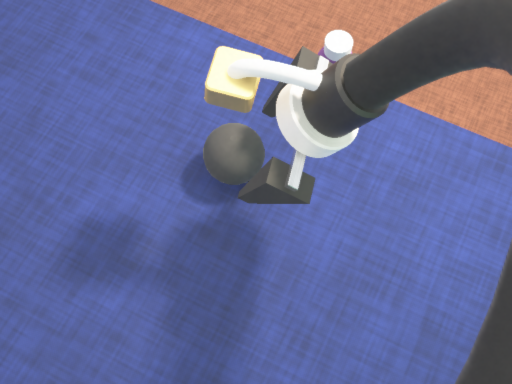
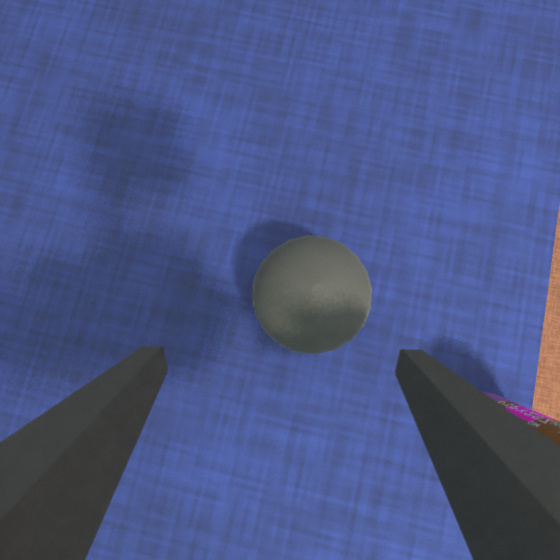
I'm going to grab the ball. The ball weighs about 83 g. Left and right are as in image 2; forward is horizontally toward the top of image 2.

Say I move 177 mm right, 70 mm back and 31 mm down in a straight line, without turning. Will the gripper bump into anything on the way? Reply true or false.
true
